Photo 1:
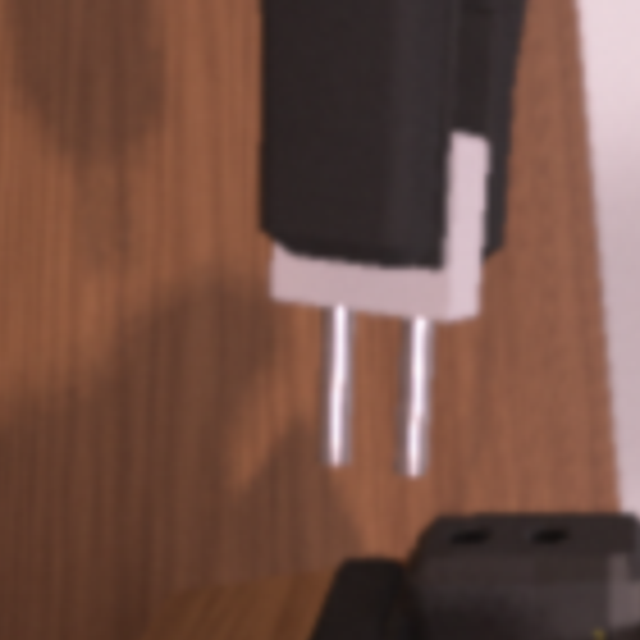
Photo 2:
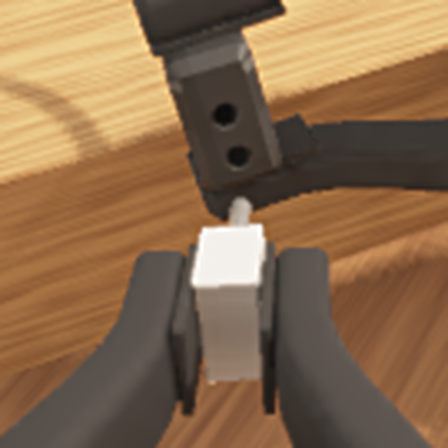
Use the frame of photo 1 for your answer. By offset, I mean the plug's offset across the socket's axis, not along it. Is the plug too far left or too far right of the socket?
left
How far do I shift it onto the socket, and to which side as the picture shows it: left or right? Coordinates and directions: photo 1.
12.9 mm to the right
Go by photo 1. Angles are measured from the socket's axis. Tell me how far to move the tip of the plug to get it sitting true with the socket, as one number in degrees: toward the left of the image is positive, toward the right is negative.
-9°
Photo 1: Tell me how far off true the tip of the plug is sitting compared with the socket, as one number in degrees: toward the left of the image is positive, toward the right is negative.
9°
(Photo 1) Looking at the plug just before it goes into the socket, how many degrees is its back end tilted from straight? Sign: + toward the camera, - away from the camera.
-9°
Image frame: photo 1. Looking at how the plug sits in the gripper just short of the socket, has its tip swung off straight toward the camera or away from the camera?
Its tip has swung 9° toward the camera.
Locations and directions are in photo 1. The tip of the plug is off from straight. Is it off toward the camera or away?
toward
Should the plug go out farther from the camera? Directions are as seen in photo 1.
No
